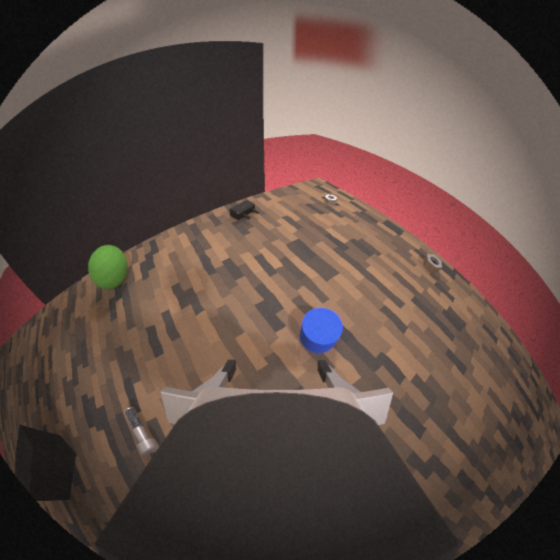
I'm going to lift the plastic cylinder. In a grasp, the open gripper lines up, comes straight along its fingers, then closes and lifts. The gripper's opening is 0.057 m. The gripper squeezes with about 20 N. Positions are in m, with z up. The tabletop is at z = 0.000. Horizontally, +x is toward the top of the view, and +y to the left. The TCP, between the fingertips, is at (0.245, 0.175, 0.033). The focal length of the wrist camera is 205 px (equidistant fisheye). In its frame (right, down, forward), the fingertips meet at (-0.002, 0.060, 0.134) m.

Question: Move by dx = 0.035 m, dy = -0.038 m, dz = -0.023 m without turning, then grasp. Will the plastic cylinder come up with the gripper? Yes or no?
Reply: Yes

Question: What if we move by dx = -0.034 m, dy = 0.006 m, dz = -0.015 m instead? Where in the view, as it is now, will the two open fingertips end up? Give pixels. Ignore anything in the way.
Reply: (228, 412) and (307, 414)

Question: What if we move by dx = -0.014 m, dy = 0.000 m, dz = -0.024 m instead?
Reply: (240, 388) and (312, 389)

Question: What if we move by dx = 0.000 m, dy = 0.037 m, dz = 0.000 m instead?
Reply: (188, 360) and (264, 365)
